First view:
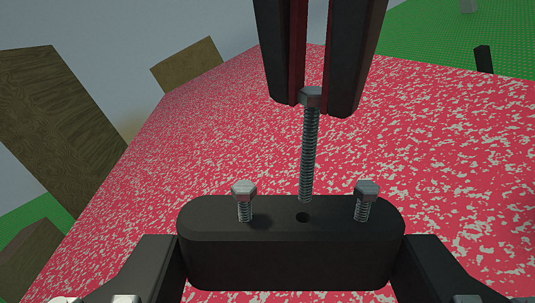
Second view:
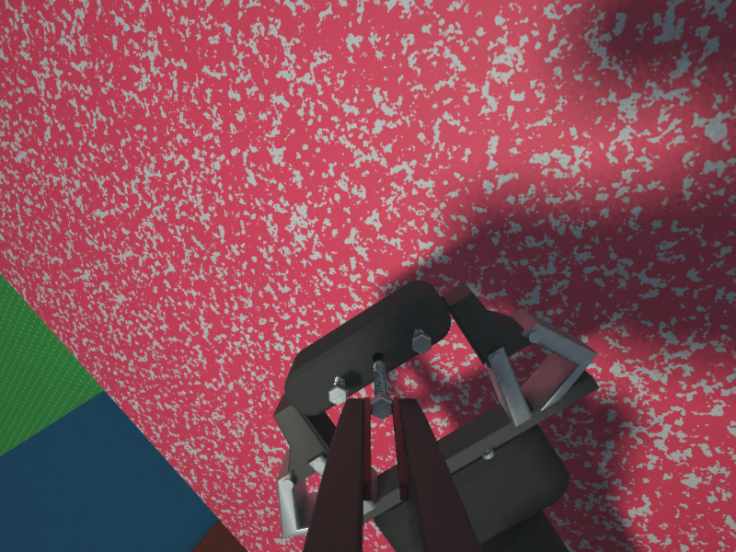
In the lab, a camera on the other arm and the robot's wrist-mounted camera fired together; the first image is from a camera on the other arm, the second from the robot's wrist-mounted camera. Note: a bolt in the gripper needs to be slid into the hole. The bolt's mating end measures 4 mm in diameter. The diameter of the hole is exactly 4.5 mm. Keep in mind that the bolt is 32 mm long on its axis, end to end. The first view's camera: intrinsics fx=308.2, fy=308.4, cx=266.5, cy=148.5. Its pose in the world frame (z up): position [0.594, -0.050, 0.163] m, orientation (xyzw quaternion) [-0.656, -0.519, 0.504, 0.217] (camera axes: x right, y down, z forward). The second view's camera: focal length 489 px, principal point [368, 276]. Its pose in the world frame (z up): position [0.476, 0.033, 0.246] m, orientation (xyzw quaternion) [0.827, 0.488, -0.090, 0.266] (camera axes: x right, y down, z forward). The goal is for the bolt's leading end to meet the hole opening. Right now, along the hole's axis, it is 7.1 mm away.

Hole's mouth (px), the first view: [303, 217]
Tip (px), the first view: [304, 198]
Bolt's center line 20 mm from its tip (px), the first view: [309, 136]
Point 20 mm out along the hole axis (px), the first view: [307, 160]
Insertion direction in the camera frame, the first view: [0.00, 0.85, 0.52]
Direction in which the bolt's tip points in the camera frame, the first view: [0.00, 0.85, 0.52]
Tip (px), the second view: [379, 365]
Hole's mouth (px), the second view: [378, 358]
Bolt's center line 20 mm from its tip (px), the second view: [380, 390]
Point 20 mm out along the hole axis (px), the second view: [380, 381]
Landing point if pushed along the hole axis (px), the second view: [378, 358]
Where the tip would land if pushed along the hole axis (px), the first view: [303, 217]
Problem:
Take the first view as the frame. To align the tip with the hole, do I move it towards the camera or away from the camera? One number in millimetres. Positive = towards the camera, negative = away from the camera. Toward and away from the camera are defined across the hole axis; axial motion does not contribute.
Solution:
0
